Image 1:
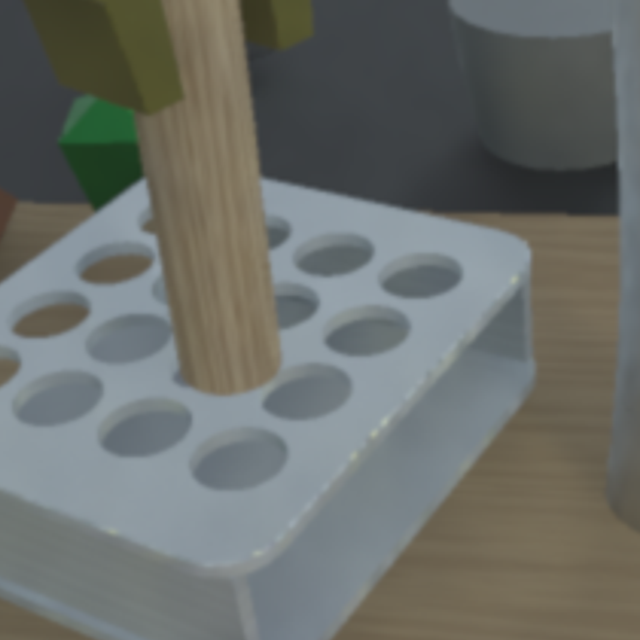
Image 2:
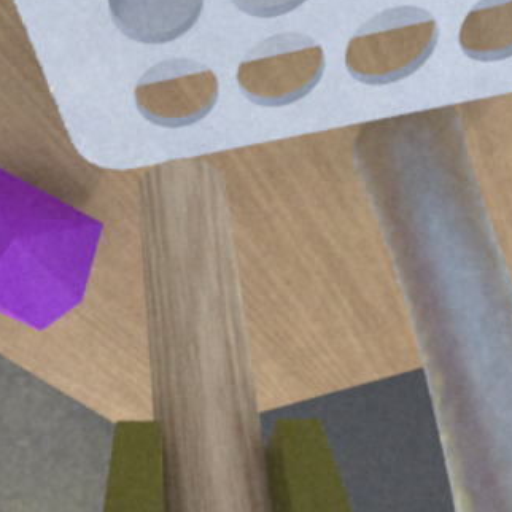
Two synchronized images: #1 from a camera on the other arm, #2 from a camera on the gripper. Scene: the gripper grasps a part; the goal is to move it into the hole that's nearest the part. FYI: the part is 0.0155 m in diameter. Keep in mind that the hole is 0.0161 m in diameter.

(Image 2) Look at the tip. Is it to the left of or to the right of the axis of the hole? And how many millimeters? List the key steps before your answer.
Tip at (181, 188), hole at (176, 94)
Gap along the axis ≈ 20.7 mm
Pushed straight in, it lands at (173, 110)
Its miss has a component of 4.4 px to the left
Scale that way ≈ 5.22 px/mm
Offset = 4.4 / 5.22 = 0.8 mm
=> 0.8 mm left
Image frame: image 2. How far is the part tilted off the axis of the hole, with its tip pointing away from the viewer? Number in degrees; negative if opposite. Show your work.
If it were straight, the part would be seen about 46° from end-on
It's seen about 49° from end-on
Its tail end leans 49 - 46 = 3° away from the viewer, so its tip points toward the viewer
=> -3
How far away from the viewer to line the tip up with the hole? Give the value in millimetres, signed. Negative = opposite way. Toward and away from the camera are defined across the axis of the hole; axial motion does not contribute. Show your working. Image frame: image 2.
Image 2: tip at (181, 188), hole at (176, 94)
Image 1: tip at (230, 363), hole at (238, 458)
Let g be the gap along the axis, d the offset away from image 2's camera, and s the offset to the right in image 2
s ≈ -0.9 mm
In image 2 it looks 15.9 mm out along the axis: 0.63 g + 0.77 d = 15.9
In image 1 it looks 14.2 mm out along the axis: 0.78 g - 0.47 d + 0.41 s = 14.2
Solving: g = 20.8 mm, d = 3.6 mm
=> -3.6
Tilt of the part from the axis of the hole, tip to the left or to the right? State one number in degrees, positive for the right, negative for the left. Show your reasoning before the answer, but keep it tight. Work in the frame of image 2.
Tip at (181, 188)
50 mm back along its center line: (209, 456)
If it were straight, that would be at (207, 450)
The difference has a component of 2.3 px to the right
At about 7.08 px/mm, that's 2.3 / 7.08 = 0.3 mm
Its tail end leans asin(0.3 / 50) = 0° that way
=> 0
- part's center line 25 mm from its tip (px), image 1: (209, 221)
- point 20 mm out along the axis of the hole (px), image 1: (218, 357)
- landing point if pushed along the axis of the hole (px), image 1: (251, 468)
